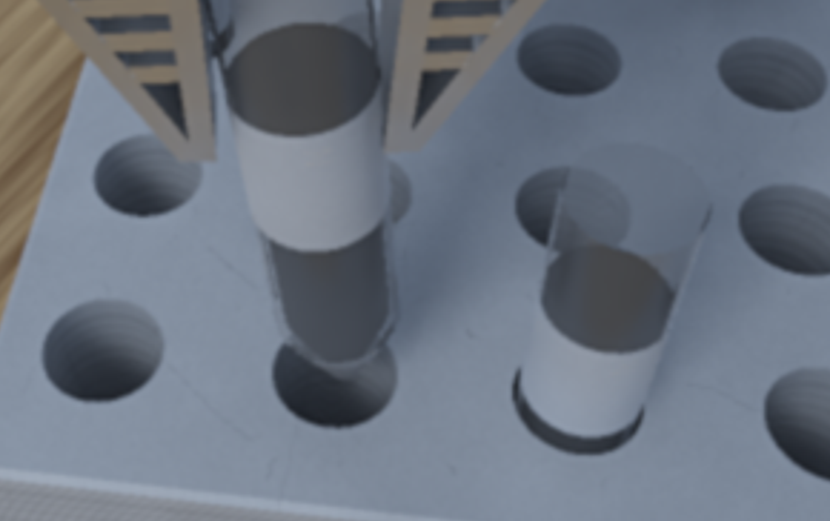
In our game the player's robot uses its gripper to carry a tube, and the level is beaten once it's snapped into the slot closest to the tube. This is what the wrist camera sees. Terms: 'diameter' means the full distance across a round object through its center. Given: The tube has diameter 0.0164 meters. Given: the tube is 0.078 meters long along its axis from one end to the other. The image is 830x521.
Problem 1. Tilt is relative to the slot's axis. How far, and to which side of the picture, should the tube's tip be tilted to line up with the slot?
5° to the left

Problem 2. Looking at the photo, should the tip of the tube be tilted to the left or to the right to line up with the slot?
To the left.

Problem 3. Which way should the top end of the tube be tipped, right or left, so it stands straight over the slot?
It should be tipped right.

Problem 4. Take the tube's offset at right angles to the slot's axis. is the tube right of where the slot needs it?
yes

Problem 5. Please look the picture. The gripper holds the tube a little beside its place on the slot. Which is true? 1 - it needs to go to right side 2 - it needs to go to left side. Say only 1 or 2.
2

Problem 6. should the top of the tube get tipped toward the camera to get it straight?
no

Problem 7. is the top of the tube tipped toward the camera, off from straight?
yes
